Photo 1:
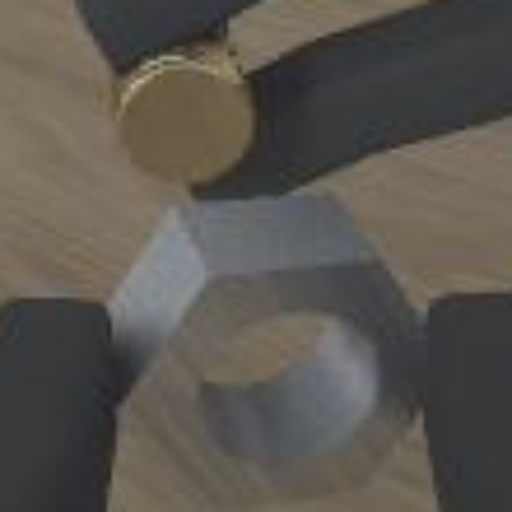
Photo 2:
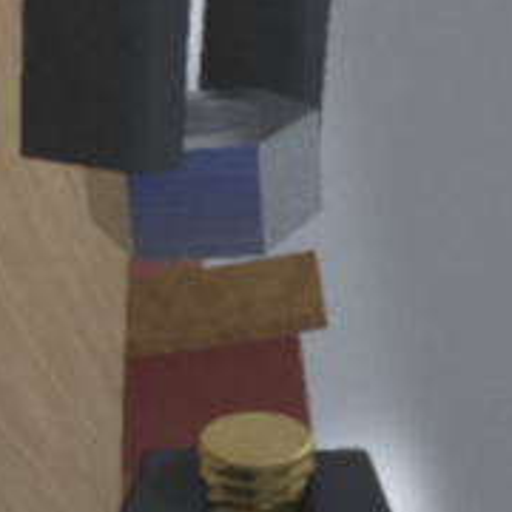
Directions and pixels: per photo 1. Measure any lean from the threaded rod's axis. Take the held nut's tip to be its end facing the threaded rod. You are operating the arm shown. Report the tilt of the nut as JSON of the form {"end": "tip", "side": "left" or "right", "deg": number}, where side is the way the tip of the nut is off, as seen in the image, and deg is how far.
{"end": "tip", "side": "left", "deg": 8}
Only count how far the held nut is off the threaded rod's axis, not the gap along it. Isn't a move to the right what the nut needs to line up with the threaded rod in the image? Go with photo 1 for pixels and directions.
No
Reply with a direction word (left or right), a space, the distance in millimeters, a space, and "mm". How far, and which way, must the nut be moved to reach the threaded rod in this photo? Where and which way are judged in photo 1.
left 2 mm
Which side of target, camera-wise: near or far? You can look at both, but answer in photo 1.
Far.
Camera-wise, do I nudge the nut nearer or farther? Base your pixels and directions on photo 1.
nearer
